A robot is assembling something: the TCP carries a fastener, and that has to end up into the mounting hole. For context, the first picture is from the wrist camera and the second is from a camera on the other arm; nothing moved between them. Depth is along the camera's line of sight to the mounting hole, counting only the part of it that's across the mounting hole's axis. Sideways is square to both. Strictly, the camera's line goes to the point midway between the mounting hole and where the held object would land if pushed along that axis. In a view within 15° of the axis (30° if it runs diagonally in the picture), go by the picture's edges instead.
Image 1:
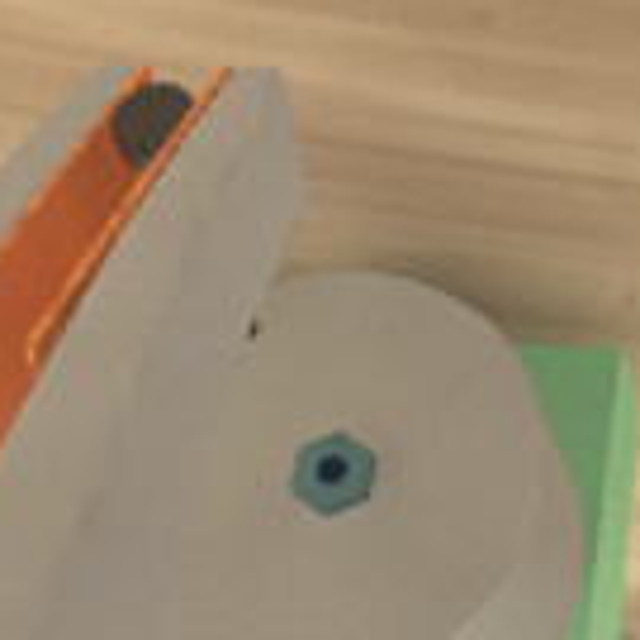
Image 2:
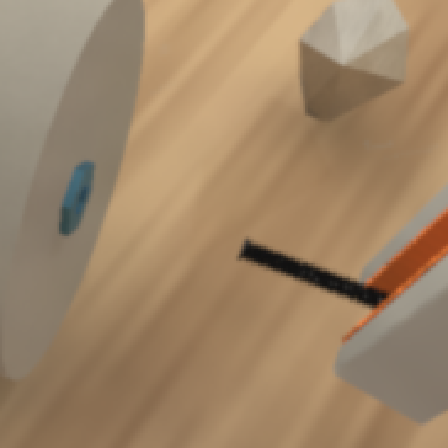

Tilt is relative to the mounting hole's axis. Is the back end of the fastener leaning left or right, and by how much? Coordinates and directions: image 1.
Right, 3.5°
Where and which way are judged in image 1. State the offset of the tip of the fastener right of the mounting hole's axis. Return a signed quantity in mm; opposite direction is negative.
-0.4
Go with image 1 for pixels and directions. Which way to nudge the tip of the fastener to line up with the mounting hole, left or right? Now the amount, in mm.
0.4 mm right
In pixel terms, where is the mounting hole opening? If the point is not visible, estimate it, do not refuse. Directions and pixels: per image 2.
(81, 199)
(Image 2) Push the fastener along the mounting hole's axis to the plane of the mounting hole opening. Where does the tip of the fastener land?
(89, 202)
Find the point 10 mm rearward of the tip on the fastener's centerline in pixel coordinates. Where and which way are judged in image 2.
(325, 279)
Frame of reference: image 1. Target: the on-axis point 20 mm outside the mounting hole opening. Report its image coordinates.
(266, 359)
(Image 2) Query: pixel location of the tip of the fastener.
(241, 248)
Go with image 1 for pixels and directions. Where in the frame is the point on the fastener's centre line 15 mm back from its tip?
(196, 220)
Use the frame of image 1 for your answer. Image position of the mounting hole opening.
(331, 470)
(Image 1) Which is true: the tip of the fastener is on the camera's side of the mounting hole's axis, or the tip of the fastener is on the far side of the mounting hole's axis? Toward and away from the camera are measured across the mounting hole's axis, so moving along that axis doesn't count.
Far side
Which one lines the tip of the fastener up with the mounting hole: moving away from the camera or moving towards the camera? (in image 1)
Towards
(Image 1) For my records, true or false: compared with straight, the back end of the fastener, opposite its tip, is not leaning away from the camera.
False
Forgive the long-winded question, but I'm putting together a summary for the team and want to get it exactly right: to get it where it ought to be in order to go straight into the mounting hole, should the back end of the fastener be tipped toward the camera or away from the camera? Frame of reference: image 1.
Toward
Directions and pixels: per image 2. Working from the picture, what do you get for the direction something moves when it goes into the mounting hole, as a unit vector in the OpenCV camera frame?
[-0.92, -0.31, 0.24]
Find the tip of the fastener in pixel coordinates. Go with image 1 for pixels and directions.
(244, 329)
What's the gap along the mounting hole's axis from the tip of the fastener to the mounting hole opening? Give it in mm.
18.6 mm
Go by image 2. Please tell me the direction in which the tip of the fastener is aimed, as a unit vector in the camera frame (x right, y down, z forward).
[-0.91, -0.36, 0.21]
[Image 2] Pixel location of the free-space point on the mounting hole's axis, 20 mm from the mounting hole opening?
(250, 251)
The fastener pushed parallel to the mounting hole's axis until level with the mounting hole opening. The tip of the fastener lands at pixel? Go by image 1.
(304, 433)
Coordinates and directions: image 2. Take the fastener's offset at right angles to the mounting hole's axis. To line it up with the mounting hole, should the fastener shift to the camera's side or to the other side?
the camera's side
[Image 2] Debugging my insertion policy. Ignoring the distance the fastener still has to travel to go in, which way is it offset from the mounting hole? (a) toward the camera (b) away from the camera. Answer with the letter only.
b
